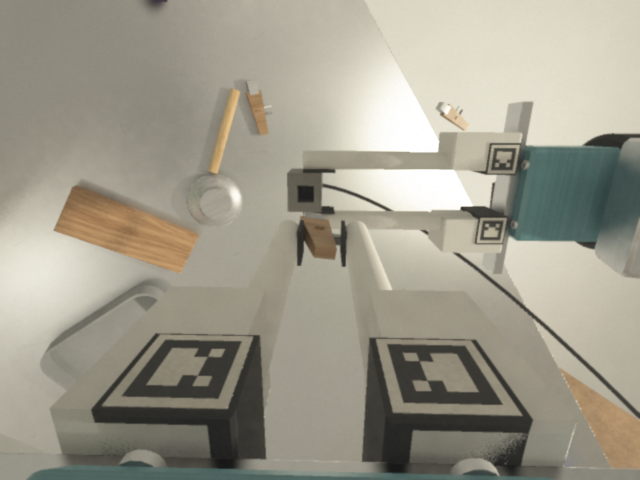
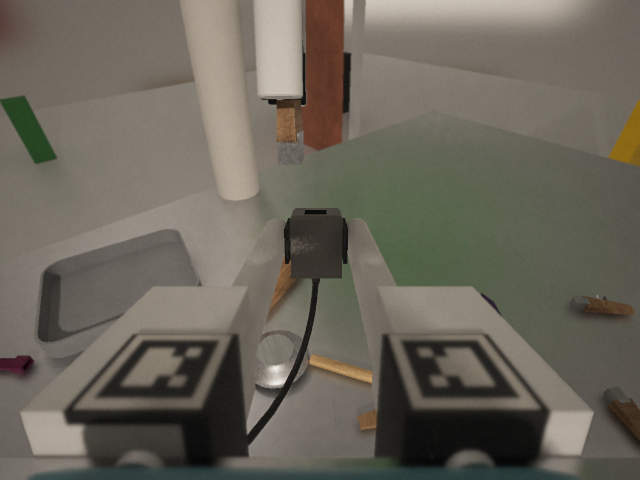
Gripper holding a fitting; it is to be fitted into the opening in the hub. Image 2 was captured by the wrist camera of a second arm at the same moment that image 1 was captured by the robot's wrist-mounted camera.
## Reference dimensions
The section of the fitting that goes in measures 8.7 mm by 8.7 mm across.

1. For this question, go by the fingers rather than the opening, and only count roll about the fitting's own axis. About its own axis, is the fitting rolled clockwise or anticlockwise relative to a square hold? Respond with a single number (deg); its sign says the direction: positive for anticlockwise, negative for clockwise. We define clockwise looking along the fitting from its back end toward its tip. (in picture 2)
-9
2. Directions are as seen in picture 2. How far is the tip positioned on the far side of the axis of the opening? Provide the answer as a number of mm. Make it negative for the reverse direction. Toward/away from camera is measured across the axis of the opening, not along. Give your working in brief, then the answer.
Tip at (291, 162), opening at (315, 211)
Gap along the axis ≈ 21.6 mm
Pushed straight in, it lands at (292, 214)
Its miss has a component of 1.8 px nearer to the camera
Scale that way ≈ 0.47 px/mm
Offset = 1.8 / 0.47 = 3.8 mm
=> -3.8
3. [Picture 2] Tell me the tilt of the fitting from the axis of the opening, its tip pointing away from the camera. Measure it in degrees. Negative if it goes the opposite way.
9
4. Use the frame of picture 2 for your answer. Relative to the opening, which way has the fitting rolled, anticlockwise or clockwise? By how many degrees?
clockwise, 9 degrees
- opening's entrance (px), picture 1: (305, 194)
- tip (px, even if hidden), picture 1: (311, 220)
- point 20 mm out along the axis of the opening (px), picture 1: (303, 201)
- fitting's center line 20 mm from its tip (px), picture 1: (316, 231)
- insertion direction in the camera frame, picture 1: [0.02, -0.30, 0.95]
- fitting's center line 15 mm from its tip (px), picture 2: (290, 123)
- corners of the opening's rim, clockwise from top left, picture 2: (305, 209), (326, 209), (326, 214), (304, 214)
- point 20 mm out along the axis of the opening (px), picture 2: (315, 165)
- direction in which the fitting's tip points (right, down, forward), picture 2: [0.00, 0.90, 0.43]
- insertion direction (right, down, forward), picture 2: [0.00, 0.96, 0.28]
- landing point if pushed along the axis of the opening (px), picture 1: (313, 211)
